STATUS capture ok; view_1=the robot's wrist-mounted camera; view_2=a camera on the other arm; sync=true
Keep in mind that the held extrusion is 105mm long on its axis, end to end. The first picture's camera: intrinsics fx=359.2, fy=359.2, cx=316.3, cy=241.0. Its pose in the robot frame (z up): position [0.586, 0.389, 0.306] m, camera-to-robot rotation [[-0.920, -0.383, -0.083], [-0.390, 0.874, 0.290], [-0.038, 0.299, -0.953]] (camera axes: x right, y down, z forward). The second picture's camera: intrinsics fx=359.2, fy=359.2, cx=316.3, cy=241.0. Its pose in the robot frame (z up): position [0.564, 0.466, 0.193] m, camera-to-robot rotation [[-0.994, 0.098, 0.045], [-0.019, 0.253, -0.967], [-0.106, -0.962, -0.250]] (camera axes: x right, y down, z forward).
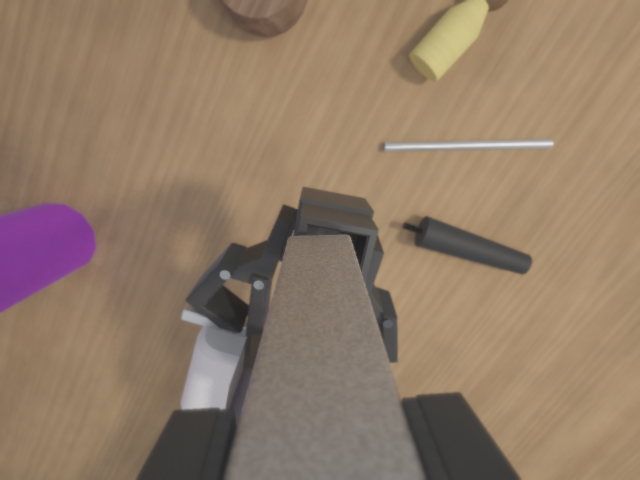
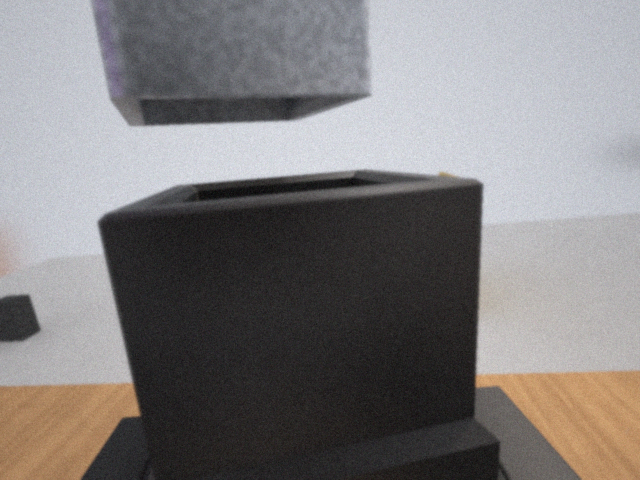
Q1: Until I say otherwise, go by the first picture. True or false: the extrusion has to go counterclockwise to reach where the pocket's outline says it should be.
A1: False.

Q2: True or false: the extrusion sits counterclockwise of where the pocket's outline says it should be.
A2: True.

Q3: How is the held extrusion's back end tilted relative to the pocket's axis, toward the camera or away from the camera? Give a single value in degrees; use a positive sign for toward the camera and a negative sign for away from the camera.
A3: 0

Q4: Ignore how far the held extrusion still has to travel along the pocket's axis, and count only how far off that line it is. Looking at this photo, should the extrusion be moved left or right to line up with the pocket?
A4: It should be moved right.

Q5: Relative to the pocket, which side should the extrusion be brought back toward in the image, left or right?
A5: Right

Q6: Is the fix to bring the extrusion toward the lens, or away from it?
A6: Away from the lens, 1.2 mm.

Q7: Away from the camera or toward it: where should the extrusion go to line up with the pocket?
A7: Away from it

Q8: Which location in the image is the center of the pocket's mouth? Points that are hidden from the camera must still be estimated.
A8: (331, 259)

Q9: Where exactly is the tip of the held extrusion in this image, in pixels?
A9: (319, 264)

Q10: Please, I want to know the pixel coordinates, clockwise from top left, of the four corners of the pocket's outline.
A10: (307, 226), (367, 237), (354, 291), (297, 281)

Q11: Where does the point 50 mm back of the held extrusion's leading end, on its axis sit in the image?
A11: (321, 358)

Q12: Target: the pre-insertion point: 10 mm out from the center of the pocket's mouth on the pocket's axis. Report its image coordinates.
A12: (333, 270)

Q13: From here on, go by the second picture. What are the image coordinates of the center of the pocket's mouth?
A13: (286, 182)

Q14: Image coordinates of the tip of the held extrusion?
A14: (235, 112)

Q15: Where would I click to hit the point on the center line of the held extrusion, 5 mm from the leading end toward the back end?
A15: (229, 57)

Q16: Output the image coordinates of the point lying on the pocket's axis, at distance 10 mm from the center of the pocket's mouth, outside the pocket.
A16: (276, 79)

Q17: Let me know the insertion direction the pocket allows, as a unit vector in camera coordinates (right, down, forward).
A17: [0.07, 0.97, 0.24]

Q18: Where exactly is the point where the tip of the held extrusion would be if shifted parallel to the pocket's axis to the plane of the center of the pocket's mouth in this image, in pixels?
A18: (244, 186)

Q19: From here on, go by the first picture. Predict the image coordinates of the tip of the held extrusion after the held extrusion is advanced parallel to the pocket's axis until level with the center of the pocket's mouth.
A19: (319, 257)

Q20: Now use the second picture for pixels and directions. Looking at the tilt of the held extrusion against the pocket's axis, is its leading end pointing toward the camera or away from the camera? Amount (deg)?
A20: 0°
